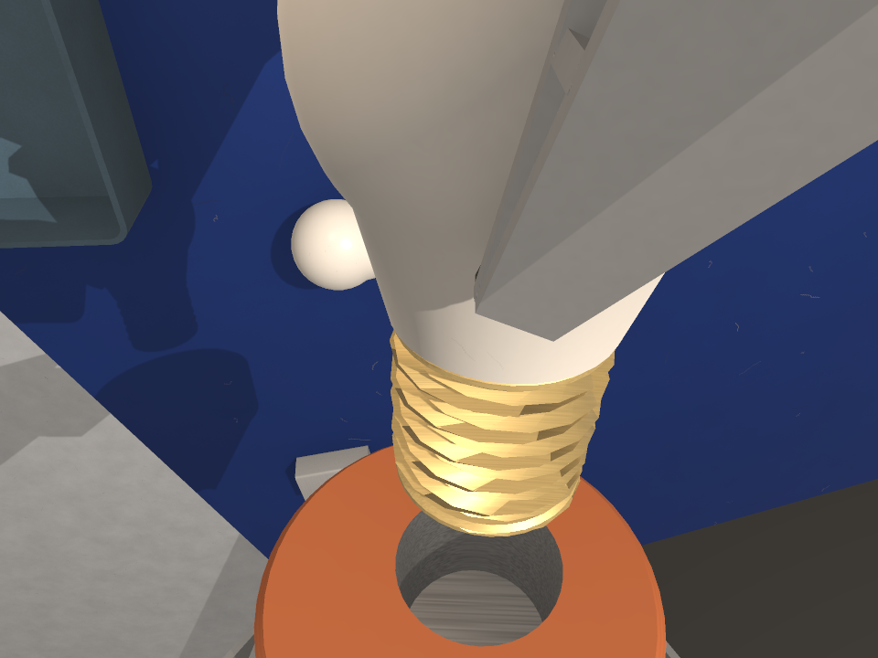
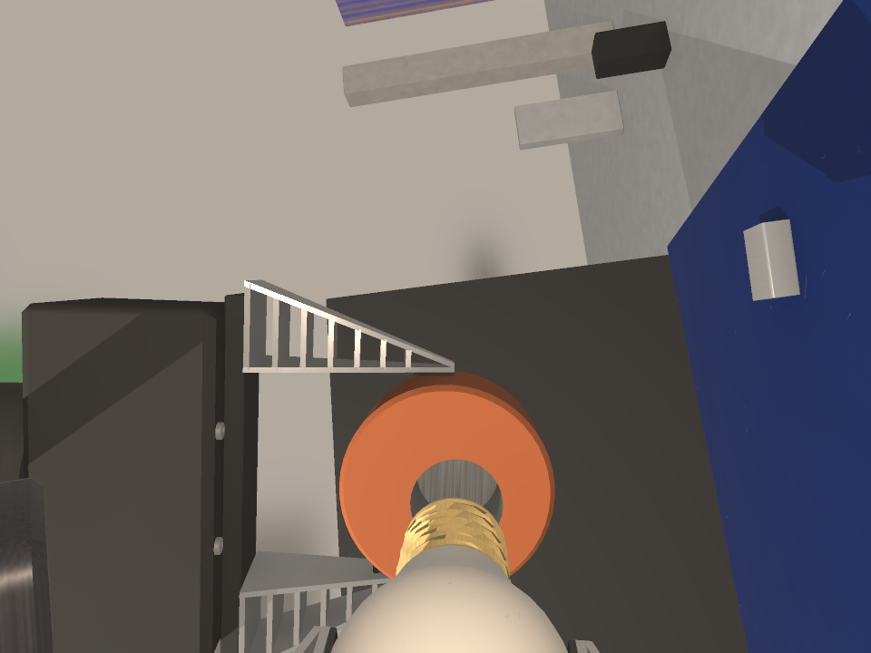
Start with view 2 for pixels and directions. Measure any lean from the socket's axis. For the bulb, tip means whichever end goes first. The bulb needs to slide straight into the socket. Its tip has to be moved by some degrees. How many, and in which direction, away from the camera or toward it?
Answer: 2 degrees, away from the camera.
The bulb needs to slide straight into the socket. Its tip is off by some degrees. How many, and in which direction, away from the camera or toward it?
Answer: 2 degrees, toward the camera.
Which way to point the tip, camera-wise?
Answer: Away from the camera.
